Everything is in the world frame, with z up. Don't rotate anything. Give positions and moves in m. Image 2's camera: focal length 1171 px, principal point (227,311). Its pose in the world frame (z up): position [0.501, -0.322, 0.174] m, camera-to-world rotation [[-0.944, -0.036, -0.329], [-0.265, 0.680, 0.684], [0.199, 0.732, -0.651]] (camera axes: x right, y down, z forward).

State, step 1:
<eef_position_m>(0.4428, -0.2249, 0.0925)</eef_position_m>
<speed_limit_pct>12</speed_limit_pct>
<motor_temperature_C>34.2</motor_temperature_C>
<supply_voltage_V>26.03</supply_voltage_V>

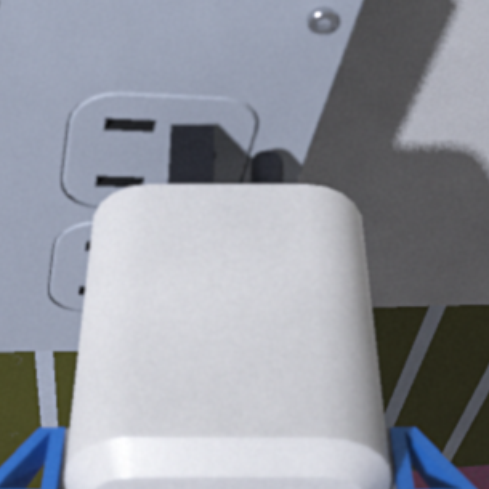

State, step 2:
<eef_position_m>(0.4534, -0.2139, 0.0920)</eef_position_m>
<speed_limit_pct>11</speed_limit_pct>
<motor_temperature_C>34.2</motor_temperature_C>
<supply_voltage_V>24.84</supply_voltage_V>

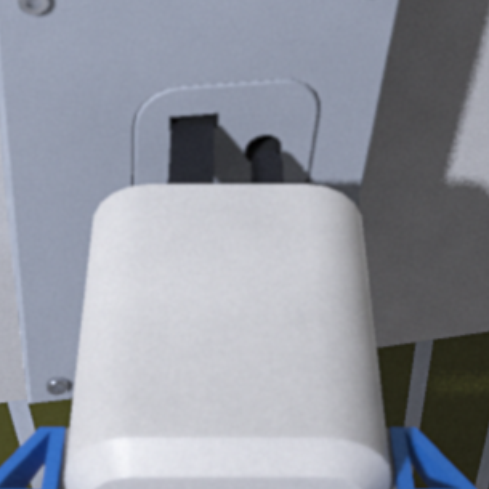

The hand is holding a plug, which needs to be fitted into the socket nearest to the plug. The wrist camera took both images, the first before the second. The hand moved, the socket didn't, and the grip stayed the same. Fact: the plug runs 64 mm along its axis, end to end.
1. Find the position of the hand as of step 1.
(0.4428, -0.2249, 0.0925)
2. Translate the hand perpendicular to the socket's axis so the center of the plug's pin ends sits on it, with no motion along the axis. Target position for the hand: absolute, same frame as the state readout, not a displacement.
(0.4534, -0.2139, 0.0920)
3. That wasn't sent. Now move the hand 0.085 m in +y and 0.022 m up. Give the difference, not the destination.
(0.0000, 0.0850, 0.0220)
